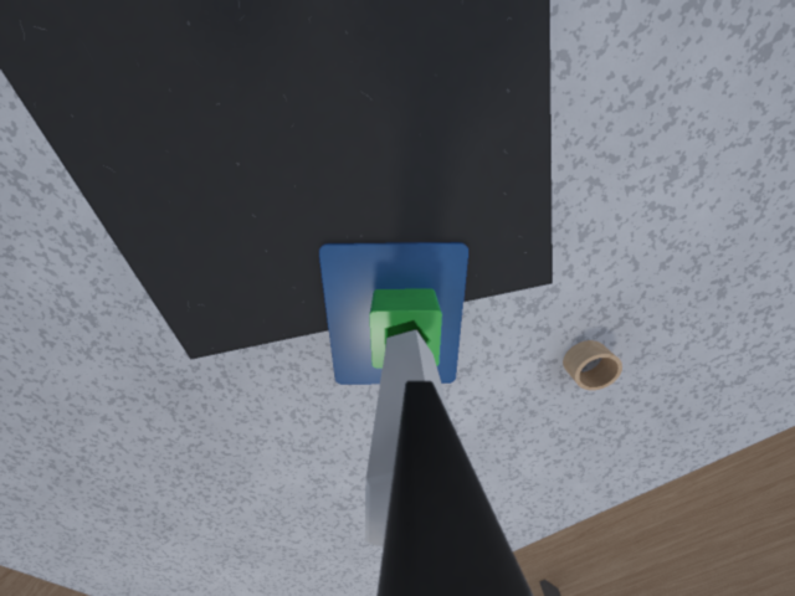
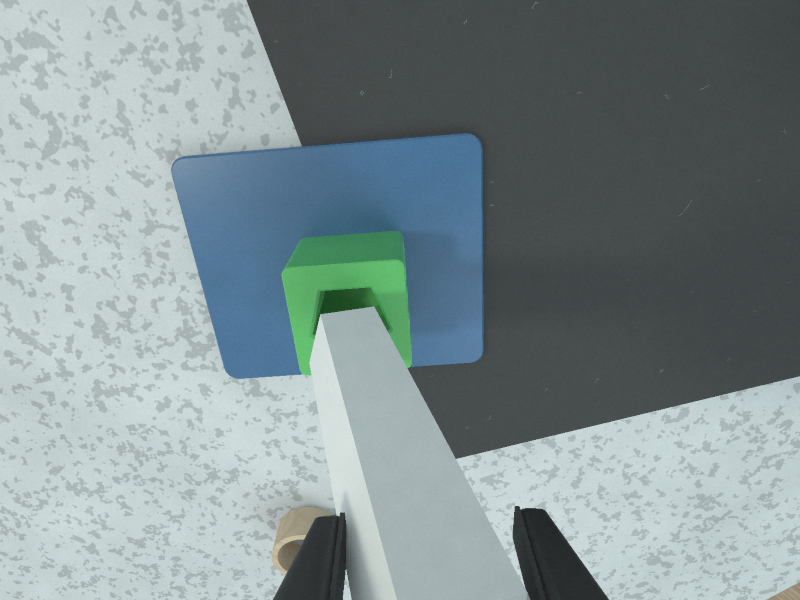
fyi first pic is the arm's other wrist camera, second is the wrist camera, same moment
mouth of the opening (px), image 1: (405, 340)
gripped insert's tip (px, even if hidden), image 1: (407, 352)
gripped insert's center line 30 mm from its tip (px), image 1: (408, 375)
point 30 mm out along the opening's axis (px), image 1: (407, 371)
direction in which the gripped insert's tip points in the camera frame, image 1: [0.01, -0.18, 0.98]
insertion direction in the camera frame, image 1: [-0.01, -0.42, 0.91]
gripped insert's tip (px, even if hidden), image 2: (350, 342)
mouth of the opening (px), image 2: (349, 321)
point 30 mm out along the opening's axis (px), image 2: (341, 366)
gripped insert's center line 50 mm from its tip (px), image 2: (383, 435)
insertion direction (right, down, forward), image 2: [-0.01, -0.42, 0.91]
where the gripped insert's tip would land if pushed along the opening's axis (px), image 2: (353, 322)
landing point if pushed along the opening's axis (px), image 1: (406, 339)
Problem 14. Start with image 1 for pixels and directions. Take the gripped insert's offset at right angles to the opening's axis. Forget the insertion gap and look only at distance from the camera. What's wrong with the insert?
Too close to the camera.
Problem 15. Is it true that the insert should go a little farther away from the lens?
Yes
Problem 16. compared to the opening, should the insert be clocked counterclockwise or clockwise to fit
counterclockwise
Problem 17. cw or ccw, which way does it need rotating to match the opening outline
ccw
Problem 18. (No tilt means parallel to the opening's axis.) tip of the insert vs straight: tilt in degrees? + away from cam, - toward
+14°
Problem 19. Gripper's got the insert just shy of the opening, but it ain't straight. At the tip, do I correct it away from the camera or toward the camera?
Toward
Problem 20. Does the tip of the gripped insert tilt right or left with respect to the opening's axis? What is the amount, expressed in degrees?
0°
